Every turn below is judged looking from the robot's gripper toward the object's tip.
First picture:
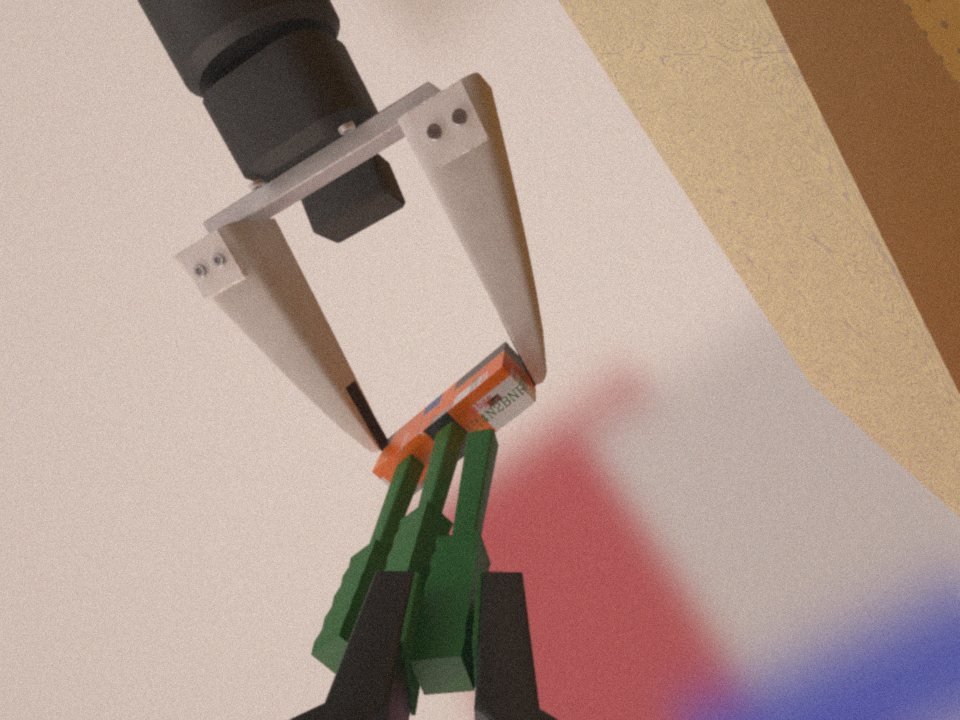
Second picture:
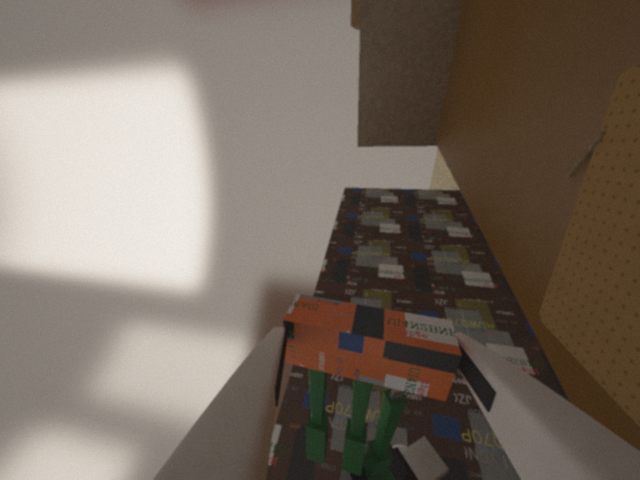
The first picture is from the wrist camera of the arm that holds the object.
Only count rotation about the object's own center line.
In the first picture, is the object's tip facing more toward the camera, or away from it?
Away
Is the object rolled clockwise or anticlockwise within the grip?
Anticlockwise
